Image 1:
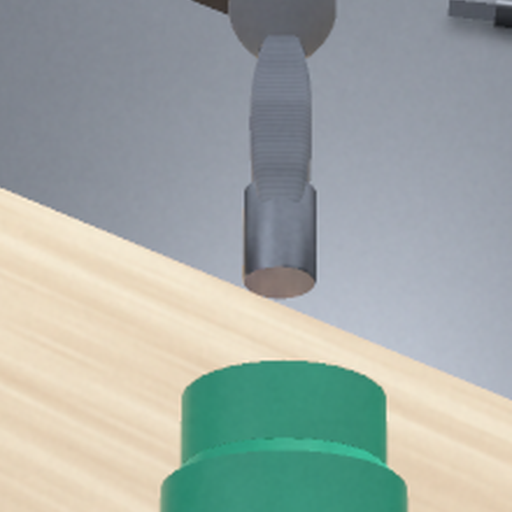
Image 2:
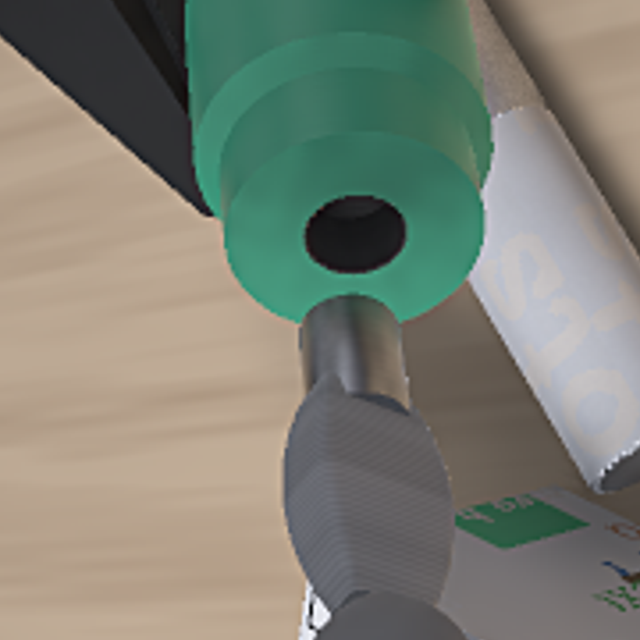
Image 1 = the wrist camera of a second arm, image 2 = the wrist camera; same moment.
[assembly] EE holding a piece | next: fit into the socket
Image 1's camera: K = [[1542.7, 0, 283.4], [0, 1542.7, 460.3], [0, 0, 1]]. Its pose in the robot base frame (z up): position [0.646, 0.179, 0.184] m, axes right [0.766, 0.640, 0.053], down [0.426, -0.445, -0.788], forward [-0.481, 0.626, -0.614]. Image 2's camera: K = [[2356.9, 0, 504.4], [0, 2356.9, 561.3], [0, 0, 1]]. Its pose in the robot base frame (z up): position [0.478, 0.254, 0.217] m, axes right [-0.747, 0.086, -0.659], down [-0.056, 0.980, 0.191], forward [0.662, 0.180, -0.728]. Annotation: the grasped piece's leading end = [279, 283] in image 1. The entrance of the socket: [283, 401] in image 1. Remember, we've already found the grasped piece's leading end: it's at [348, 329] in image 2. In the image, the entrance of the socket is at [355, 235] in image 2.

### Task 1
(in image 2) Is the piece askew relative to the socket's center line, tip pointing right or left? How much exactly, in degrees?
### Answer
Right, 0.3°
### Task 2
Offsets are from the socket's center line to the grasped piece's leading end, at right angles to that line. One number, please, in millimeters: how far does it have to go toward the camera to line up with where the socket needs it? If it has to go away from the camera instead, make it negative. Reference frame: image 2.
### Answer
-1 mm
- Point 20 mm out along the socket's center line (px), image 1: [283, 184]
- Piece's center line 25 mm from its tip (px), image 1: [282, 25]
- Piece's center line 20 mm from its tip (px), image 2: [378, 584]
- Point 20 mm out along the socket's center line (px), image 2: [386, 466]
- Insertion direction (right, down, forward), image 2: [-0.13, -0.75, 0.65]
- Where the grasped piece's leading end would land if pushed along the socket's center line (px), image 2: [335, 221]
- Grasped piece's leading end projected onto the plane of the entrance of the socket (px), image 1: [279, 393]
